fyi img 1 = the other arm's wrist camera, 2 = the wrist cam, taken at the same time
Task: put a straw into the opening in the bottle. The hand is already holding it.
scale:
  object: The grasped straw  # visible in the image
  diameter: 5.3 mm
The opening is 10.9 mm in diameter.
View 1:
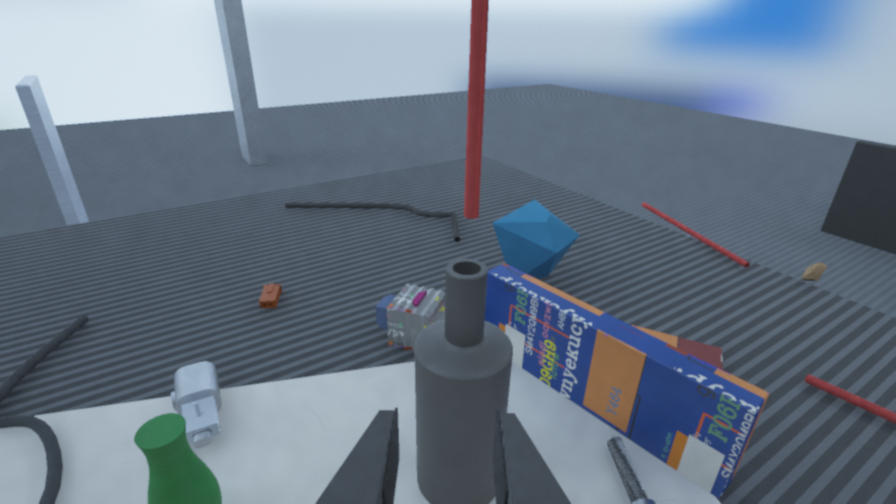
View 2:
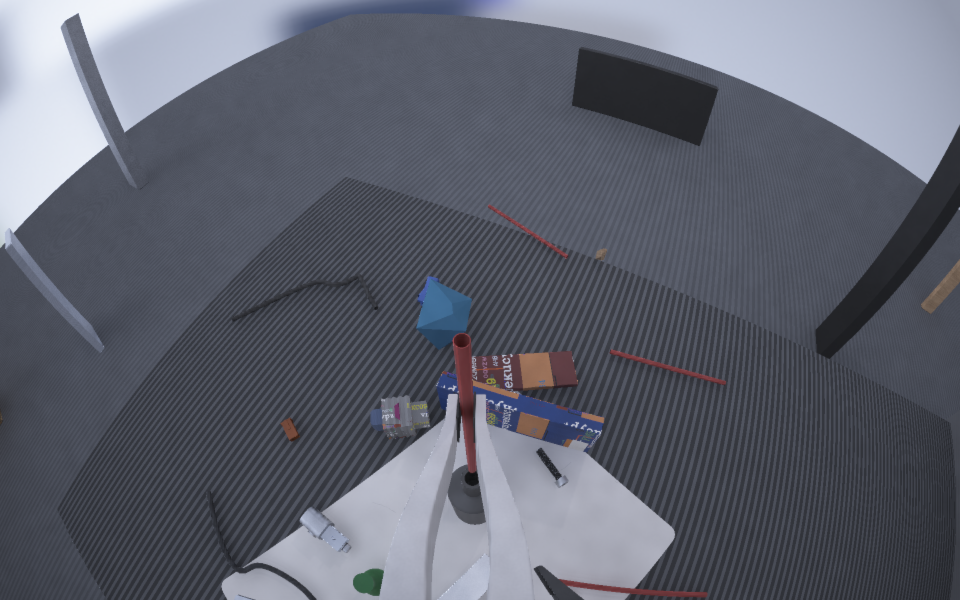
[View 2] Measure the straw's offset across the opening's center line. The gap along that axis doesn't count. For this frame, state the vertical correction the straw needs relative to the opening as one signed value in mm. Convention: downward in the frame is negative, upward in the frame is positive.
-1.5 mm
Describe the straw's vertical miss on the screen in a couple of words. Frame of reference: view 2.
Too far up
